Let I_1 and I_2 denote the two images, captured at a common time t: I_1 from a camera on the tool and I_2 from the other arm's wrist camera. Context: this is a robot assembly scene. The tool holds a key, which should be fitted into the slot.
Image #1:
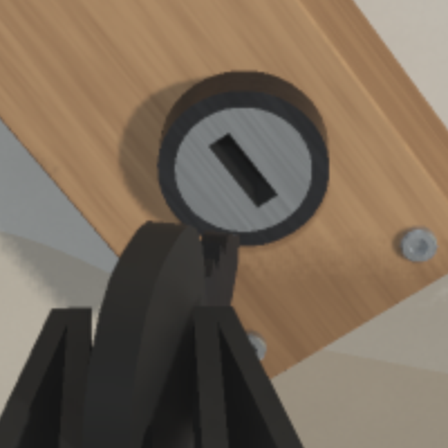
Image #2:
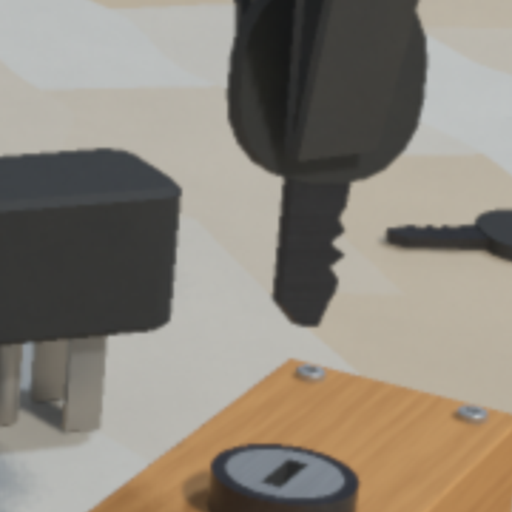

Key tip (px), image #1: (227, 246)
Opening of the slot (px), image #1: (243, 170)
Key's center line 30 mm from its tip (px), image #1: (153, 392)
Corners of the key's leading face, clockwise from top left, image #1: (215, 232), (239, 235), (238, 260), (214, 257)
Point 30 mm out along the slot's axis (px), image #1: (237, 316)
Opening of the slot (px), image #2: (284, 473)
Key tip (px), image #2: (304, 324)
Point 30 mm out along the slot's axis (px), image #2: (306, 253)
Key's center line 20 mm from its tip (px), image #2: (319, 168)
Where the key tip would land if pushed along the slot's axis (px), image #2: (290, 468)
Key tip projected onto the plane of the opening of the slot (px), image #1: (231, 157)
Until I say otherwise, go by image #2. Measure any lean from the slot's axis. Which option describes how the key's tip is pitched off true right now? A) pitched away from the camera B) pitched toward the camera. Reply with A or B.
B
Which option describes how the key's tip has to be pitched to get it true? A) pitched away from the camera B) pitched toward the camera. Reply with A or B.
A
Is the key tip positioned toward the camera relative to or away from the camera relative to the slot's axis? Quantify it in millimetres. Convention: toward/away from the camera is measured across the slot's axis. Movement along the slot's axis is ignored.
Away, 1.9 mm
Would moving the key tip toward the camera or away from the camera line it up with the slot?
Toward
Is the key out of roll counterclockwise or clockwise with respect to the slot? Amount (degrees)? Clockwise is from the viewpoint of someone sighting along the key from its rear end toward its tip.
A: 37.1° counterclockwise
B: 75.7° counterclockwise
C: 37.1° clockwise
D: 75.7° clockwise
C
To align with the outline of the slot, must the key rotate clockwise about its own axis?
No
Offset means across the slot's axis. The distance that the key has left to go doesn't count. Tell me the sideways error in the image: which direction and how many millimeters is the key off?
Right, 0.6 mm
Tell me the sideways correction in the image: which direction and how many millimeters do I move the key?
Left, 0.6 mm
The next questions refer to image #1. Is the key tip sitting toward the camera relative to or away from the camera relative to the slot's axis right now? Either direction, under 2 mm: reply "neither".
neither
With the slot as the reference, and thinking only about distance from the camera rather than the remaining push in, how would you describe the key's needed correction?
Further from the camera
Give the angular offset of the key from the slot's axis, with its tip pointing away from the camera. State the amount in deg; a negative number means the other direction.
+5.5
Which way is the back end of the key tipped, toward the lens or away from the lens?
Toward the lens
